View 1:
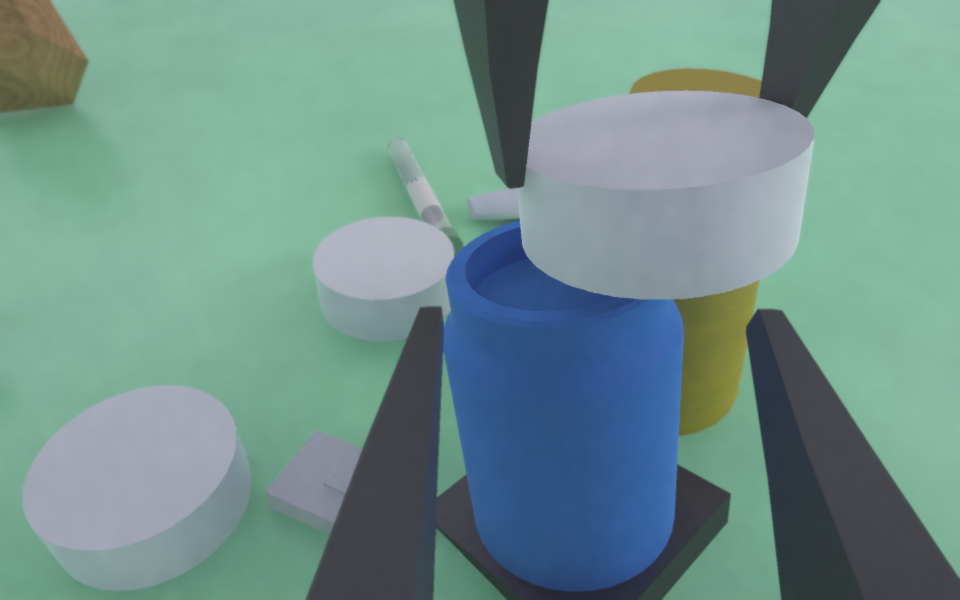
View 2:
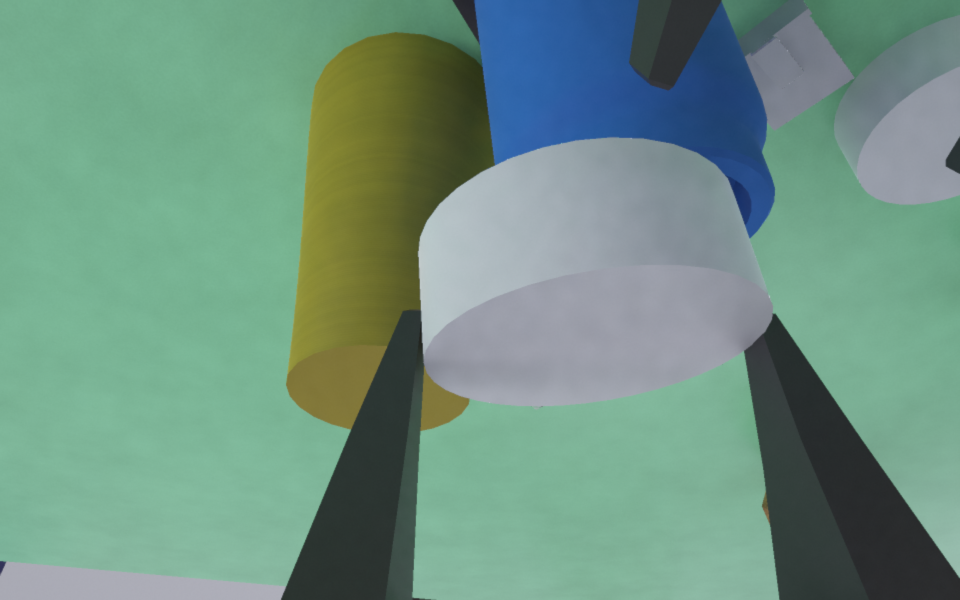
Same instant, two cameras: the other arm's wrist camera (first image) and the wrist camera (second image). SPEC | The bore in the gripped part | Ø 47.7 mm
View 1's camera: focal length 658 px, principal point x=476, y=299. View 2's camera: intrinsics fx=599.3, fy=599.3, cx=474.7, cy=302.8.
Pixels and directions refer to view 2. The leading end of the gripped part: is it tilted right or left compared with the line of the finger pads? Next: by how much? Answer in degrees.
Left, 6°
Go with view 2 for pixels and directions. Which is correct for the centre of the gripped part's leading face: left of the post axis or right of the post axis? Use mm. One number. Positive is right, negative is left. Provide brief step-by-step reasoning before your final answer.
Leading end at x=572, y=244, post at x=644, y=235
Gap along the axis ≈ 7.7 mm
Pushed straight on, it lands at x=565, y=206
Its miss has a component of 71.1 px left
Scale that way ≈ 5.73 px/mm
Offset = 71.1 / 5.73 = 12.4 mm
Answer: -12.4
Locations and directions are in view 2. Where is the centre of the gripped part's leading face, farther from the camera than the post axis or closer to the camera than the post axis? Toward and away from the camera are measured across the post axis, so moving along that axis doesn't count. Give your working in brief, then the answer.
View 2: leading end at x=572, y=244, post at x=644, y=235
View 1: leading end at x=653, y=229, post at x=554, y=260
Let g be the gap along the axis, d the offset away from view 2's camera, and s the offset to the right in view 2
s ≈ -12.4 mm
In view 2 it looks -1.6 mm out along the axis: 0.86 g + 0.51 d + 0.03 s = -1.6
In view 1 it looks 19.2 mm across the axis (right is positive): -0.61 d - 0.79 s = 19.2
Solving: g = 7.7 mm, d = -15.4 mm
Answer: Closer
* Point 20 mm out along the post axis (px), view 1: x=548, y=170
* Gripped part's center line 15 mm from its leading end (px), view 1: x=654, y=155
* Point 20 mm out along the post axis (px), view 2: x=669, y=331
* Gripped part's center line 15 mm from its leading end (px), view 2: x=587, y=326
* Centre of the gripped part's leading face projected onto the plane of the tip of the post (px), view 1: x=652, y=264
